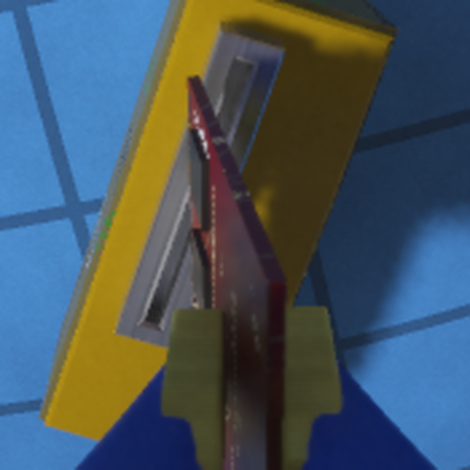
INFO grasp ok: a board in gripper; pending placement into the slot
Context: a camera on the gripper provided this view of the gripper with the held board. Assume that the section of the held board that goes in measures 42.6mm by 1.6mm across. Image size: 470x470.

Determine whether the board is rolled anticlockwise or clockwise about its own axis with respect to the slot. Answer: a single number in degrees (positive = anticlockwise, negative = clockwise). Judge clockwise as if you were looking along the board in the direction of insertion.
+19
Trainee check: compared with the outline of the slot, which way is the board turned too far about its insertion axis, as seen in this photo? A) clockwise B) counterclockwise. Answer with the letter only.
B
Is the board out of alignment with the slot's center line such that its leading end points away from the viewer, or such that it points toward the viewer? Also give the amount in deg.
5° toward
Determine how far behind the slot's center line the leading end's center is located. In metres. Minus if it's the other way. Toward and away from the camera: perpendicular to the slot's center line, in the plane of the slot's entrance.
0.000
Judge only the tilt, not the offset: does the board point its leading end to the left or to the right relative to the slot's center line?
Left
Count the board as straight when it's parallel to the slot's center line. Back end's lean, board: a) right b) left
a
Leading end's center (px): (195, 219)
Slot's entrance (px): (196, 200)
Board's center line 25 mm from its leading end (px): (224, 314)
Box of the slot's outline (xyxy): [143, 60, 253, 327]
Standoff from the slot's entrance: 0.007 m
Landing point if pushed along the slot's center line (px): (195, 201)
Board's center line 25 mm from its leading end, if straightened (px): (197, 299)
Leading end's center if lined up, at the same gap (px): (197, 218)
